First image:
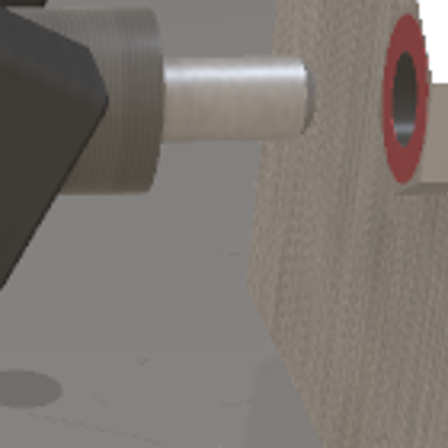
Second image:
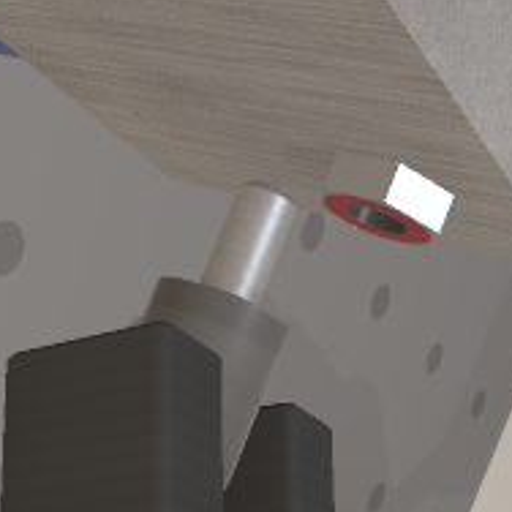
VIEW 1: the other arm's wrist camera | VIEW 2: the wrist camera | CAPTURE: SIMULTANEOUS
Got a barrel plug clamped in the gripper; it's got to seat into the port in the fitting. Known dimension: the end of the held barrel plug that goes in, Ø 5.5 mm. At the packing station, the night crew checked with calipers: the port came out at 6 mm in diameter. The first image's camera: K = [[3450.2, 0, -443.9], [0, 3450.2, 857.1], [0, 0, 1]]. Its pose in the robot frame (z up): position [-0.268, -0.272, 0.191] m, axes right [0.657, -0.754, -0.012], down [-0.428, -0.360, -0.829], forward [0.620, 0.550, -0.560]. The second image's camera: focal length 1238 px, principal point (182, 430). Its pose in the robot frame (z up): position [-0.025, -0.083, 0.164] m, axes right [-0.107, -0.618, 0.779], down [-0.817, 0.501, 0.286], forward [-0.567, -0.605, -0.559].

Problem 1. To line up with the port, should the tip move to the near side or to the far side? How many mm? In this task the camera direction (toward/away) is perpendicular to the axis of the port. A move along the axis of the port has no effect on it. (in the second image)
Far side, 7.5 mm

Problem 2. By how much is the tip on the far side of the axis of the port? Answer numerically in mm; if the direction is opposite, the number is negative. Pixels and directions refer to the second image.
-7.5
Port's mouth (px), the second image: (376, 219)
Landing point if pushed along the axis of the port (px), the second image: (284, 158)
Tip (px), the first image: (308, 97)

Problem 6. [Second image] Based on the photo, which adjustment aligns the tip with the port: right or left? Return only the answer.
Right

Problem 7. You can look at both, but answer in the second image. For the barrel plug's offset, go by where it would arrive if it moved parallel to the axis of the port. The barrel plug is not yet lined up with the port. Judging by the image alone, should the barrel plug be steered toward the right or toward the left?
Toward the right
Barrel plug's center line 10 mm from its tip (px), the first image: (160, 100)
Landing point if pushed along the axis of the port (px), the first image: (354, 96)
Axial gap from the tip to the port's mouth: 3.1 mm
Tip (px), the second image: (270, 190)
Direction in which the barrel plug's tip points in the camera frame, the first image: [1.00, -0.02, 0.02]
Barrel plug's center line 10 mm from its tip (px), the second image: (228, 295)
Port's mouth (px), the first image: (404, 99)

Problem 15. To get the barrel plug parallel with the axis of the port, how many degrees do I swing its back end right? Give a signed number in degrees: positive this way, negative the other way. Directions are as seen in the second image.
0.0

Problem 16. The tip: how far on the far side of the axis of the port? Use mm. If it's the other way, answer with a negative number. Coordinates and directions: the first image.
12.4
